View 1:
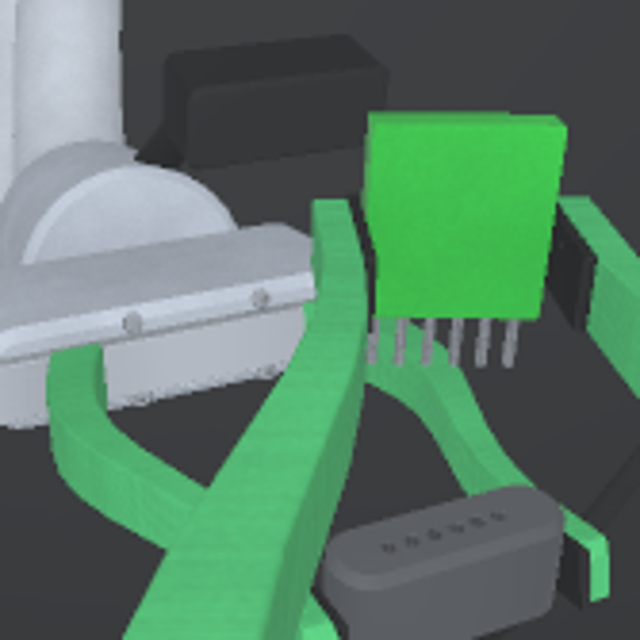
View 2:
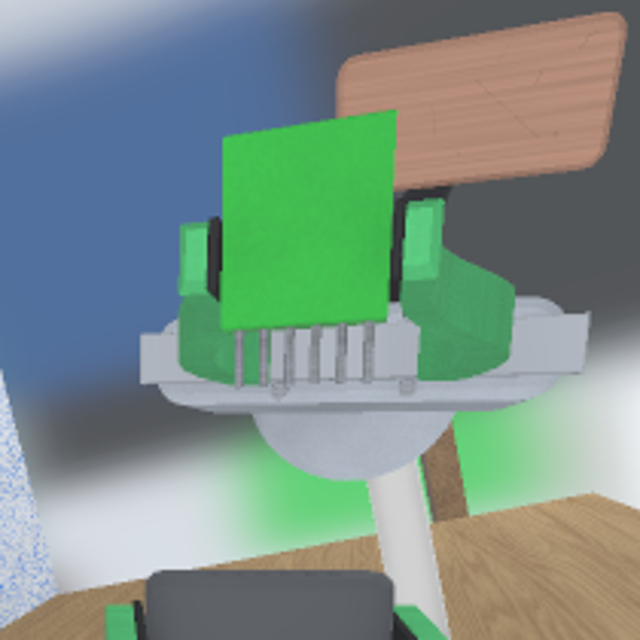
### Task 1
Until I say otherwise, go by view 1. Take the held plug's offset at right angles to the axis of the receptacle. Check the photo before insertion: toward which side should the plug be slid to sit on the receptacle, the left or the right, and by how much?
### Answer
The right, 2.9 mm
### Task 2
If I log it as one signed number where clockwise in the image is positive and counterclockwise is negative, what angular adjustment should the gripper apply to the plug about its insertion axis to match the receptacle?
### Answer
-21°
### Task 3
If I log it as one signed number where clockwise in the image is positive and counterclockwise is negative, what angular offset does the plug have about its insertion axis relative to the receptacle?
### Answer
21°
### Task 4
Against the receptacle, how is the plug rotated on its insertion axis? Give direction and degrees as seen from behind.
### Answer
Clockwise 21°
